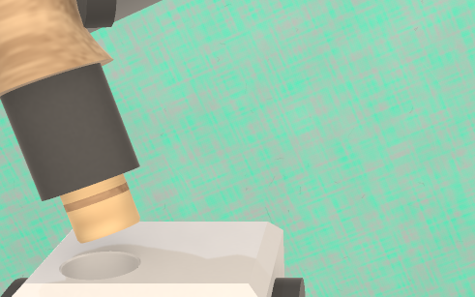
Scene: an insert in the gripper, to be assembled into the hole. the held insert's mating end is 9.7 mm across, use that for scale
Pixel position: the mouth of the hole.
(100, 265)
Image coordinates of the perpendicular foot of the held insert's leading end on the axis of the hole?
(98, 244)
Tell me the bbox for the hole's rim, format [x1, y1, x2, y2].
[61, 251, 139, 279]
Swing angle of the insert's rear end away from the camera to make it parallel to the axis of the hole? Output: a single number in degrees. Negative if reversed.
-14
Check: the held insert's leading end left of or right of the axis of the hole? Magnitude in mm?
2 mm right
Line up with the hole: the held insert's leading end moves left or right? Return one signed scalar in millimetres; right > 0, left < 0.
-2
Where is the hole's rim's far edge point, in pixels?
(99, 252)
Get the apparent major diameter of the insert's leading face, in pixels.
63
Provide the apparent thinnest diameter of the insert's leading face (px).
5
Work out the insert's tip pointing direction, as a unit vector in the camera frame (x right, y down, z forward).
[0.33, 0.93, 0.15]
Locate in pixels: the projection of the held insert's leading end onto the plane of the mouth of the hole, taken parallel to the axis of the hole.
(112, 252)
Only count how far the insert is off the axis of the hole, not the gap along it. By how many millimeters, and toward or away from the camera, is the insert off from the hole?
5 mm away from the camera.
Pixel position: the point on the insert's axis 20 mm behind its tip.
(60, 105)
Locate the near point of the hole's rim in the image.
(101, 278)
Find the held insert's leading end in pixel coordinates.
(110, 231)
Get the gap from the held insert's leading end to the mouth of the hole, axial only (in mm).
3
